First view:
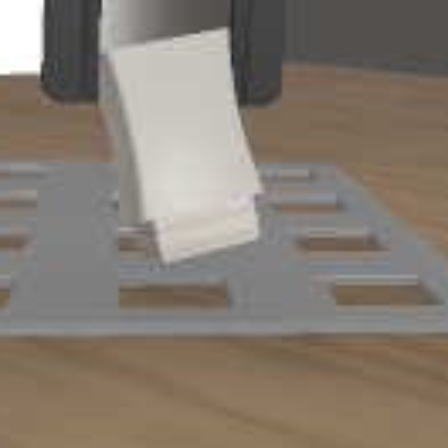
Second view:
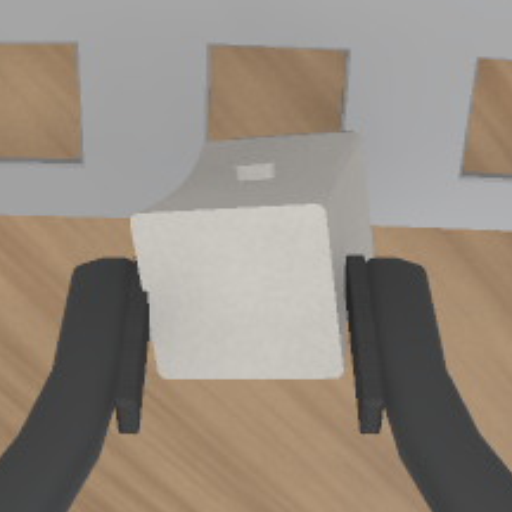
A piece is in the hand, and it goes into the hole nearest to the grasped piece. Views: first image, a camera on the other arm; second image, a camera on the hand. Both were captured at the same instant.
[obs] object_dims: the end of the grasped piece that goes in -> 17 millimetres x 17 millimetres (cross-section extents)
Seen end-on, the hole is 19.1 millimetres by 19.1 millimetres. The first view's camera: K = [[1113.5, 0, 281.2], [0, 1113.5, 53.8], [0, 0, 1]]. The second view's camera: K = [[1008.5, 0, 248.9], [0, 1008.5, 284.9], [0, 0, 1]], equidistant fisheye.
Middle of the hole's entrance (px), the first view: [173, 289]
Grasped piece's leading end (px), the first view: [199, 249]
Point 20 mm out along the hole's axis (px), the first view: [178, 178]
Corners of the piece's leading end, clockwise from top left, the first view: [143, 258], [230, 236], [258, 238], [165, 262]
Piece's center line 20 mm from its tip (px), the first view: [174, 134]
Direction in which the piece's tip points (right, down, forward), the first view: [0.22, 0.97, -0.06]
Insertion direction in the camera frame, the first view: [-0.04, 1.00, 0.07]
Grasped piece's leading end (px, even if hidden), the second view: [299, 191]
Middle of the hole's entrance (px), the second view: [275, 111]
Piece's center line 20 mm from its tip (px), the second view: [268, 244]
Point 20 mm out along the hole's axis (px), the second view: [278, 178]
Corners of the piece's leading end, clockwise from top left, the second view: [235, 139], [351, 131], [363, 243], [250, 248]
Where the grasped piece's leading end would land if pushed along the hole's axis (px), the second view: [297, 160]
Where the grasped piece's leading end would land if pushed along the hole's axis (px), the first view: [197, 302]
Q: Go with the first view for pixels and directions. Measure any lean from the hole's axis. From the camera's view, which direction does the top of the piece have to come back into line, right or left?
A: Right
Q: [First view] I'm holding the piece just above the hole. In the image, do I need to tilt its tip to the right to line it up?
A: No
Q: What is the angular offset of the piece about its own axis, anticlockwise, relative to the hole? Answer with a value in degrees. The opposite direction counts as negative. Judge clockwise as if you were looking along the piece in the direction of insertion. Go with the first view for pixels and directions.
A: 11
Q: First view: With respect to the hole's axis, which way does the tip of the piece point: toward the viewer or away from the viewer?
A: Toward
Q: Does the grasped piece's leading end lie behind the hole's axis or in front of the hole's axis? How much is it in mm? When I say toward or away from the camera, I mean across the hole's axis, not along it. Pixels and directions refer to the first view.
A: 7.4 mm in front
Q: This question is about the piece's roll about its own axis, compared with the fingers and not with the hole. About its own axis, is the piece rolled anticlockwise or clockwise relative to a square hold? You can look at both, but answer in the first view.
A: Anticlockwise
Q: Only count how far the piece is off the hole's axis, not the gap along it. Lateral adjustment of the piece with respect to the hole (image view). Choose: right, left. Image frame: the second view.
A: Left
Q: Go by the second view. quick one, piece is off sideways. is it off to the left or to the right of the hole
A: to the right
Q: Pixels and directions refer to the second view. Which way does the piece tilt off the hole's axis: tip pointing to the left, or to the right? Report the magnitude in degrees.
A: 12 deg right
